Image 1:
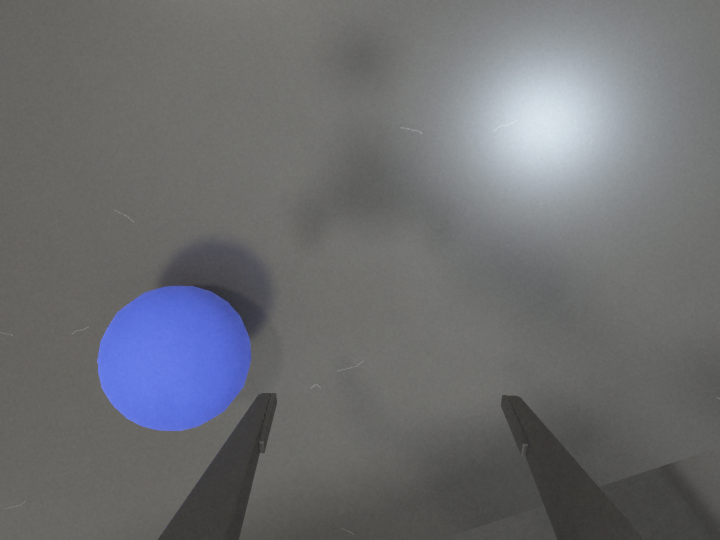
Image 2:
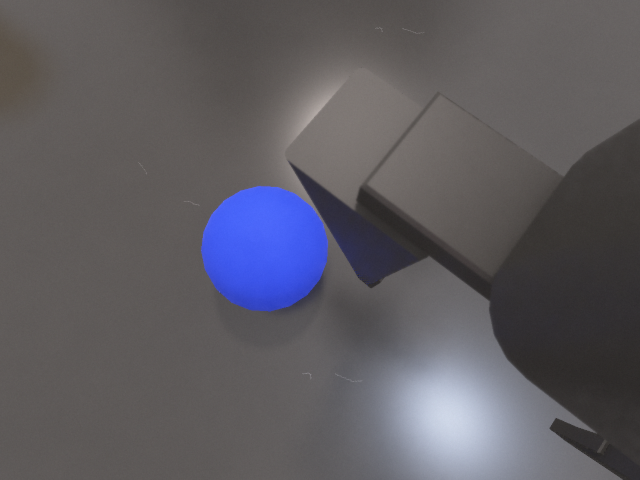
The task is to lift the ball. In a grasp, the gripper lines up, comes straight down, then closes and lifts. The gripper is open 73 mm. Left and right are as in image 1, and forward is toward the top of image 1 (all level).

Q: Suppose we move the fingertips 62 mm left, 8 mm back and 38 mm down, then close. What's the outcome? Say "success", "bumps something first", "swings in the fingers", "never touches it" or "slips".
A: bumps something first
